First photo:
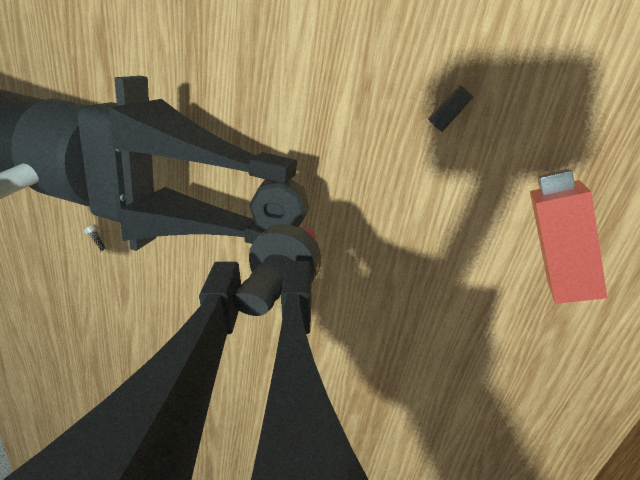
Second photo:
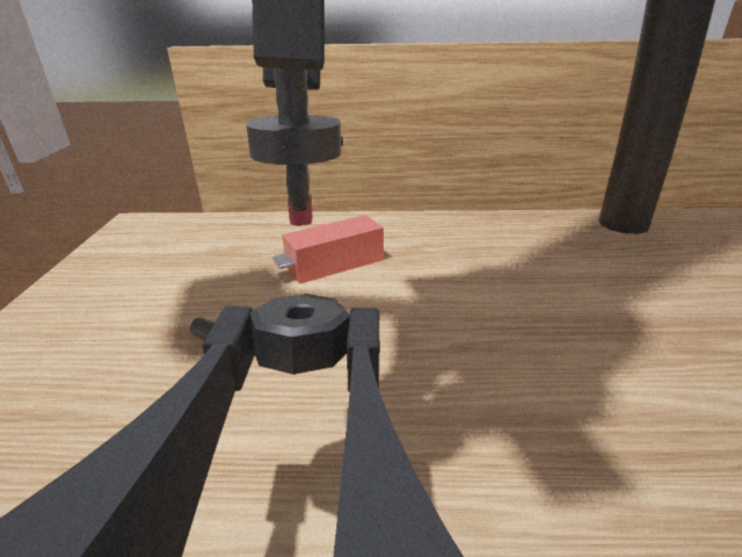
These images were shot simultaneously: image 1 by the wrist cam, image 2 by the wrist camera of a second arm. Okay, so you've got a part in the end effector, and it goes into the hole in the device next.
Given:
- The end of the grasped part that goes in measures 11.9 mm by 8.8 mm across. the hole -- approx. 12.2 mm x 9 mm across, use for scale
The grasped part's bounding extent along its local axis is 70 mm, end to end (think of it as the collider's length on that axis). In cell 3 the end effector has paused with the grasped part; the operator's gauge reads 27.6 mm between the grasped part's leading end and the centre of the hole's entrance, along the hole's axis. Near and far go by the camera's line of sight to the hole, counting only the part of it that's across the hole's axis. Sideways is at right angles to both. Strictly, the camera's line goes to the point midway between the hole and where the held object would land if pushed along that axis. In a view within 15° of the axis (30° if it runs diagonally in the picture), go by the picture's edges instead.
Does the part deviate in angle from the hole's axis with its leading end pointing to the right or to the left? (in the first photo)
Right

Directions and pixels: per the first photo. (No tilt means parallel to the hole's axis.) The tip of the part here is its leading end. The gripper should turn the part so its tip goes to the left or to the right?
So the tip goes to the left.

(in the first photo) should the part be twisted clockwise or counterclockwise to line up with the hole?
clockwise

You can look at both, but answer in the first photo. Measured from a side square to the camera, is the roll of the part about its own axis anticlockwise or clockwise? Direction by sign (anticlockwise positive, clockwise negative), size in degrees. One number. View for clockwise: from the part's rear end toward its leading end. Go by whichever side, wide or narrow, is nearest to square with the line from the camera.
33

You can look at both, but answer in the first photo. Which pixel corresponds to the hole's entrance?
[273, 211]

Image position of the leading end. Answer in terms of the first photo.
[305, 234]

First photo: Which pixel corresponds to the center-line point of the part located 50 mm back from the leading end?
[269, 279]

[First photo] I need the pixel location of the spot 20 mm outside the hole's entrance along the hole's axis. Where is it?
[265, 224]

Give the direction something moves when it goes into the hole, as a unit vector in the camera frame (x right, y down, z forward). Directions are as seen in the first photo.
[0.12, -0.45, 0.89]

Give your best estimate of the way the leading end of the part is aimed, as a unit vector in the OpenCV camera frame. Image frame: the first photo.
[0.28, -0.40, 0.87]

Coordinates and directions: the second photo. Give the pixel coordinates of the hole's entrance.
[300, 311]

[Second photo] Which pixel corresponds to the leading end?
[301, 220]

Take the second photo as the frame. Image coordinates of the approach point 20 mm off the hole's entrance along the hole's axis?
[298, 256]

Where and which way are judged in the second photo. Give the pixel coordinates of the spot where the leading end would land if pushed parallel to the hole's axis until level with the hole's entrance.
[303, 288]

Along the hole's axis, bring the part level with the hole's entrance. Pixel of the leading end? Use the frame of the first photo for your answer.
[312, 214]

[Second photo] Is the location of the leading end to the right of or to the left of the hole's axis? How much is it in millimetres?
Right, 1.6 mm

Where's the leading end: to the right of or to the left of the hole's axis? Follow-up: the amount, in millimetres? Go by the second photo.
Right, 1.6 mm
